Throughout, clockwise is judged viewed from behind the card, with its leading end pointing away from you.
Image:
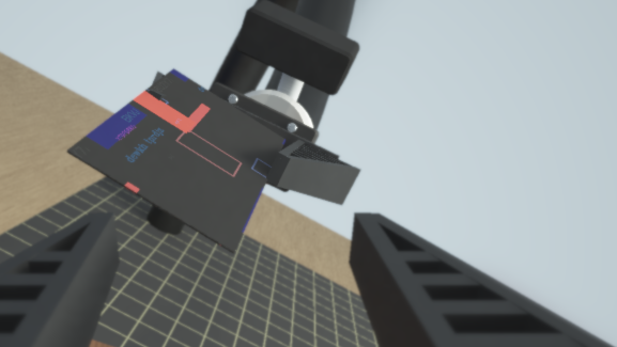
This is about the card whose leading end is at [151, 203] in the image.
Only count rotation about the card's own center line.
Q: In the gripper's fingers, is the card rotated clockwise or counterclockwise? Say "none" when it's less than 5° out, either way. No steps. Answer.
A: Counterclockwise
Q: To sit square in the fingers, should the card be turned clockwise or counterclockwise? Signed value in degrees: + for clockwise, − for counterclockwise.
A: 9
